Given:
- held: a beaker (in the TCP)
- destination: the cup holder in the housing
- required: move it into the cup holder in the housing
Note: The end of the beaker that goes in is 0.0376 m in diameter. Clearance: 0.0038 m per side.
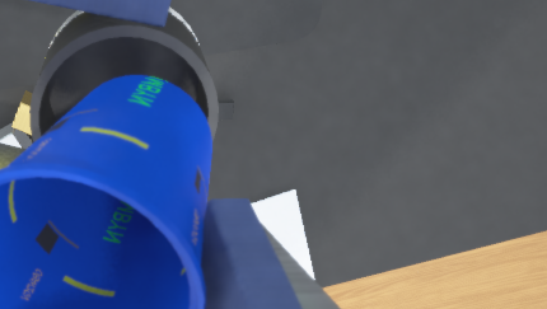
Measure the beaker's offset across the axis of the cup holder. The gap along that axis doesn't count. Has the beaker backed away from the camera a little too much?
Yes
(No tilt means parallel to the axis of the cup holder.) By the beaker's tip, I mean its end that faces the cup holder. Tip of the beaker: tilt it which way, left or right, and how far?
15° to the left
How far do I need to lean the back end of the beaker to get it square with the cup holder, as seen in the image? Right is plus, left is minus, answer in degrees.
15°
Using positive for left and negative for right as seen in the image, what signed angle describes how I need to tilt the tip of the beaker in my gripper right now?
15°
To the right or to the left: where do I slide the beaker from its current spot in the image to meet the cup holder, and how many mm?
To the left, 4.4 mm
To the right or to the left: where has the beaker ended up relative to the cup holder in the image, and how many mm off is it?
To the right, 4.4 mm
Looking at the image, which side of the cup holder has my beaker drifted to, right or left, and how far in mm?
Right, 4.4 mm
